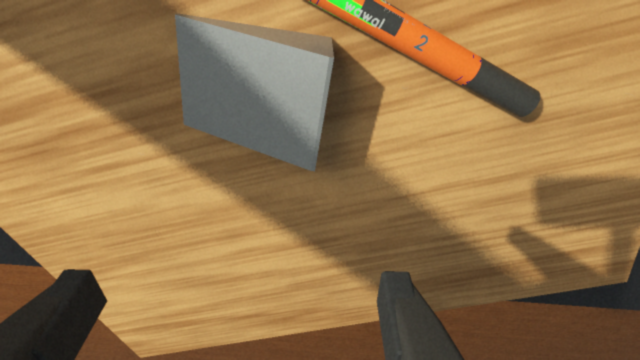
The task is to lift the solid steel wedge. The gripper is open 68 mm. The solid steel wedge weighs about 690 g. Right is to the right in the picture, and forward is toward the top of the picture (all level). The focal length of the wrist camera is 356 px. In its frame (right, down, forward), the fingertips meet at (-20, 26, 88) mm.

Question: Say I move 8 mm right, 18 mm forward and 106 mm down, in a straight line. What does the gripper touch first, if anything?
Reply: Nothing

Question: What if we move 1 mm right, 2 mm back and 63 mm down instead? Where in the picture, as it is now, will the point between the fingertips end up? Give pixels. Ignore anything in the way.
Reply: (271, 157)

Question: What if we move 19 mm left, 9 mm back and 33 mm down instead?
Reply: (205, 222)
